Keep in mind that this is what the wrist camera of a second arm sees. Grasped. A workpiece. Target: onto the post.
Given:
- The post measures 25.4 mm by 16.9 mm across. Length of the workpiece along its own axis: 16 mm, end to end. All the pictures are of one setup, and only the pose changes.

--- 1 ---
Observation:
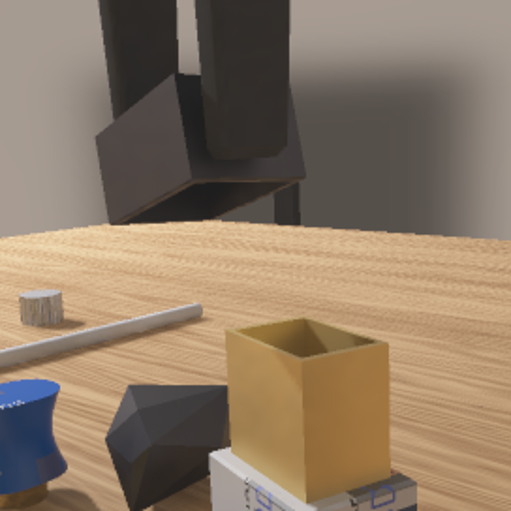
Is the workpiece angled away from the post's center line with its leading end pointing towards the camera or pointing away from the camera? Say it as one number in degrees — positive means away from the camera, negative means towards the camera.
-16
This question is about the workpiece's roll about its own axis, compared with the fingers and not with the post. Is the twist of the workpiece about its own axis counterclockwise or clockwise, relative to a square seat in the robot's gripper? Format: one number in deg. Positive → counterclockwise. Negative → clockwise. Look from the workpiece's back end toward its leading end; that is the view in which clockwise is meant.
6
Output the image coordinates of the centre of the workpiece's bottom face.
(204, 203)
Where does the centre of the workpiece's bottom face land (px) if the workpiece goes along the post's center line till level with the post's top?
(211, 332)
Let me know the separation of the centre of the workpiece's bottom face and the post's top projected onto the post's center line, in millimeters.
22.7 mm

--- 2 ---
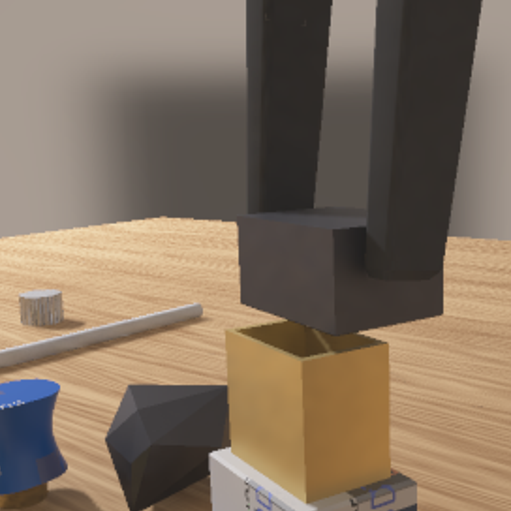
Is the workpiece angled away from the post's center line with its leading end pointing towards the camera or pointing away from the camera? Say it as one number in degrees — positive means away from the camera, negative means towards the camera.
0
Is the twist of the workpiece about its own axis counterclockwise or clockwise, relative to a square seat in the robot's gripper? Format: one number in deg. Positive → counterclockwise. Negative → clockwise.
0
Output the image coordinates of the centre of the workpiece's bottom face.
(336, 310)
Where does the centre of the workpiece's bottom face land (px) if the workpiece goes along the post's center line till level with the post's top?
(337, 328)
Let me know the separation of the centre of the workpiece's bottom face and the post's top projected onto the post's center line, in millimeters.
3.4 mm

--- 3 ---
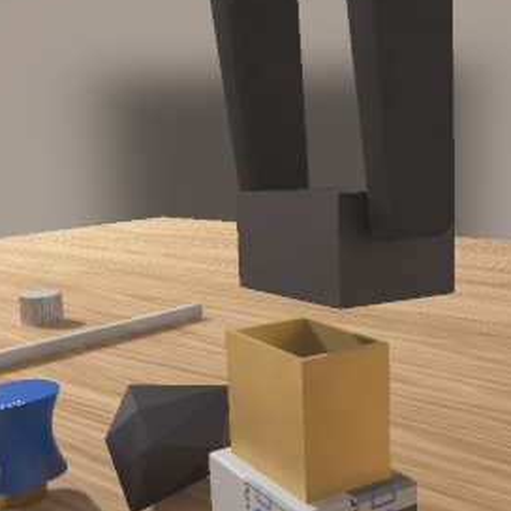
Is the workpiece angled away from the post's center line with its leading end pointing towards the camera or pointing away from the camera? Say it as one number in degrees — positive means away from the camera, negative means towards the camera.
-3
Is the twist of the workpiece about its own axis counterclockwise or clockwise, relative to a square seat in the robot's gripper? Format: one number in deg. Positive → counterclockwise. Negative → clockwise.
0
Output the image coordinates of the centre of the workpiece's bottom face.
(341, 290)
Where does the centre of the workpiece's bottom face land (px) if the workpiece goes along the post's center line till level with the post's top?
(342, 339)
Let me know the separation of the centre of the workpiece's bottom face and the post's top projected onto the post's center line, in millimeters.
8.3 mm

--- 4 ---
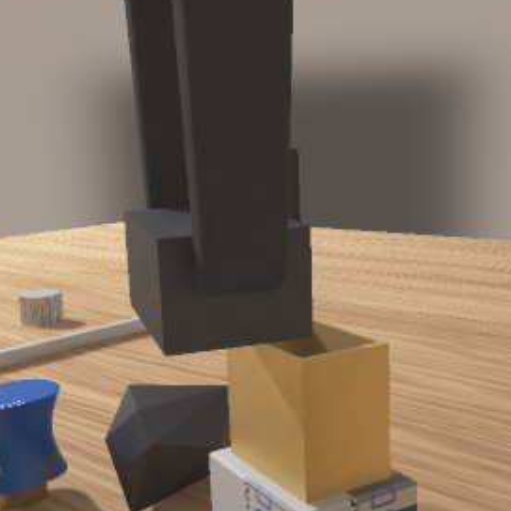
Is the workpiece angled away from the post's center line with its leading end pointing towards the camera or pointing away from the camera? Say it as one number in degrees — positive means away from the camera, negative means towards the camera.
2
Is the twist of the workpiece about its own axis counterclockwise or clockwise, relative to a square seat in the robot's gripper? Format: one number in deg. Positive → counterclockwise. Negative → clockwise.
0
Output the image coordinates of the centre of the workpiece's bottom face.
(214, 321)
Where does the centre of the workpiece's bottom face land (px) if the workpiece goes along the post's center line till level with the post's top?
(216, 353)
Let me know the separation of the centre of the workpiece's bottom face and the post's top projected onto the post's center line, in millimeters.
5.3 mm

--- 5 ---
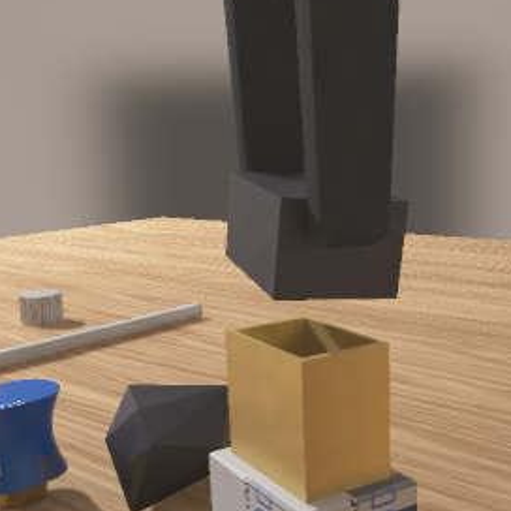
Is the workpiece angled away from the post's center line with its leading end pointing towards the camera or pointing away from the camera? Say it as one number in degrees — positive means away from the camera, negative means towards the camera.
4
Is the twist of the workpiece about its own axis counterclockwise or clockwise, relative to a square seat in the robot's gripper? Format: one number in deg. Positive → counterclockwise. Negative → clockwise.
0
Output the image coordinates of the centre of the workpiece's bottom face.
(305, 276)
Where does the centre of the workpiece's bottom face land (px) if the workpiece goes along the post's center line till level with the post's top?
(306, 323)
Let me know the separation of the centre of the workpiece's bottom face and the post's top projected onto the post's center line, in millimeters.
8.6 mm

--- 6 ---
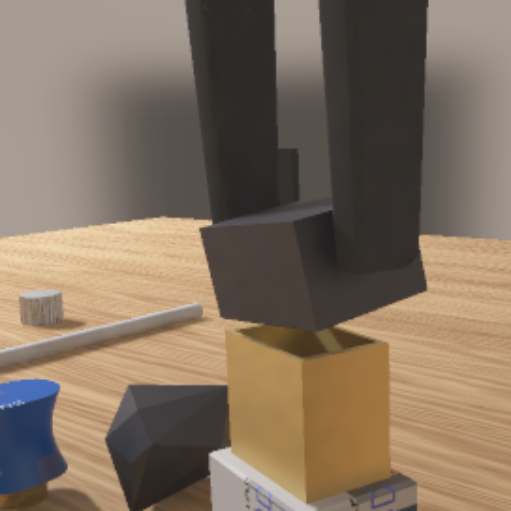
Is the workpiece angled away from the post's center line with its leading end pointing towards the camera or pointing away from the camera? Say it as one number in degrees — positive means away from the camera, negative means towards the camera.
-1
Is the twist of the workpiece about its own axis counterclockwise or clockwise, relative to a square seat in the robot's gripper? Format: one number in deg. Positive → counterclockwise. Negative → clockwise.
0
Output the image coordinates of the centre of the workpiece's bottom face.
(318, 305)
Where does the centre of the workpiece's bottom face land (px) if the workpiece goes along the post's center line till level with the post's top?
(319, 338)
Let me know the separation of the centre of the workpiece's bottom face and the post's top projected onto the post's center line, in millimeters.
5.6 mm
